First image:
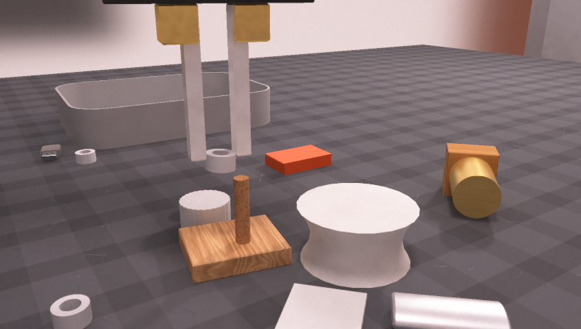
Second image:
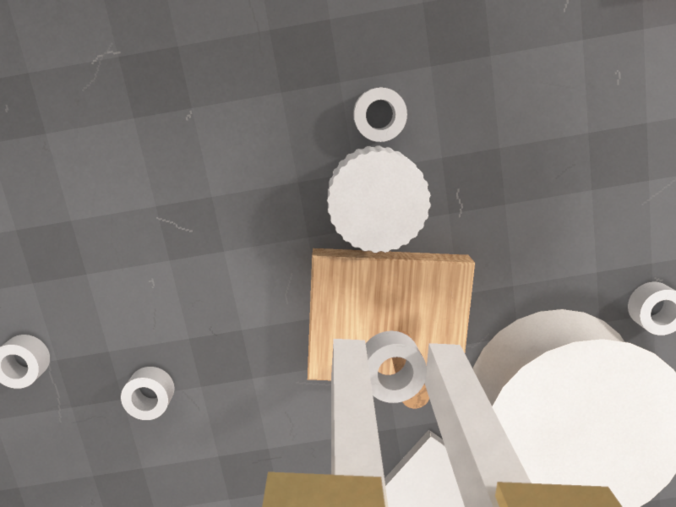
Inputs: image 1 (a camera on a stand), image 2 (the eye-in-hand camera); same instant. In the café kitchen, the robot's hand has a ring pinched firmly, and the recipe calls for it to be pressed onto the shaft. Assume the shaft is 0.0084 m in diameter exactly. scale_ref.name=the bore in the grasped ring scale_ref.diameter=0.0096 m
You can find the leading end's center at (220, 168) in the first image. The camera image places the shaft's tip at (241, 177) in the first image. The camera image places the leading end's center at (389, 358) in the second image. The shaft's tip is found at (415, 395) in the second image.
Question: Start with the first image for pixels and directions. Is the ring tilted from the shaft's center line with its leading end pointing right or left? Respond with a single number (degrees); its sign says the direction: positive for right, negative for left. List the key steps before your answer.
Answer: Leading end at (220, 168)
10 mm back along its center line: (220, 151)
If it were straight, that would be at (219, 151)
The difference has a component of 1.4 px right
At about 1.82 px/mm, that's 1.4 / 1.82 = 0.8 mm
Its tail end leans asin(0.8 / 10) = 5° that way, so its leading end points left
=> -5

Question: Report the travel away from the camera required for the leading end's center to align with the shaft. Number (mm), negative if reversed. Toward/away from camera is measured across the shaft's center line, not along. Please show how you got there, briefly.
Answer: The first image: leading end at (220, 168), shaft at (241, 177)
The second image: leading end at (389, 358), shaft at (415, 395)
Let g be the gap along the axis, d the offset away from the first image's camera, and s the offset to the right in the first image
s ≈ -11.2 mm
In the first image it looks 5.5 mm out along the axis: 0.93 g + 0.36 d + 0.01 s = 5.5
In the second image it looks -11.3 mm out along the axis: 0.49 g - 0.74 d + 0.47 s = -11.3
Solving: g = 2.3 mm, d = 9.7 mm
=> -9.7

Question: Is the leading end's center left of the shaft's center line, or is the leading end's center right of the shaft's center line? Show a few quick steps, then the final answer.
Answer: Leading end at (220, 168), shaft at (241, 177)
Gap along the axis ≈ 2.2 mm
Pushed straight on, it lands at (220, 172)
Its miss has a component of 20.4 px left
Scale that way ≈ 1.82 px/mm
Offset = 20.4 / 1.82 = 11.2 mm
=> Left

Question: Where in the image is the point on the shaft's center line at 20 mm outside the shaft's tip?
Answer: (239, 142)

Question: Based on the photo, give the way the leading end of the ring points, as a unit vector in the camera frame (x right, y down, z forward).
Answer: [-0.07, 0.95, 0.29]

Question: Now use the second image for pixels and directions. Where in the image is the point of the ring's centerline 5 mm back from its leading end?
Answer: (392, 366)

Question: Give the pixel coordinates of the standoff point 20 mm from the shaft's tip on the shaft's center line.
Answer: (425, 433)

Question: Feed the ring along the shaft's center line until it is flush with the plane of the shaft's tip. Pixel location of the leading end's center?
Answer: (388, 355)

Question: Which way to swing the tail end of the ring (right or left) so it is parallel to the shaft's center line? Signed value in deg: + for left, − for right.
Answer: 5

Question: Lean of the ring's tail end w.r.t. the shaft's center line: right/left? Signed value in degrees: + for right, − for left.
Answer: 5

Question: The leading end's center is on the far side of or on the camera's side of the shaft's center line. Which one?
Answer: Camera's side

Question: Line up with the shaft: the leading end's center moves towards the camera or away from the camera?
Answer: Away
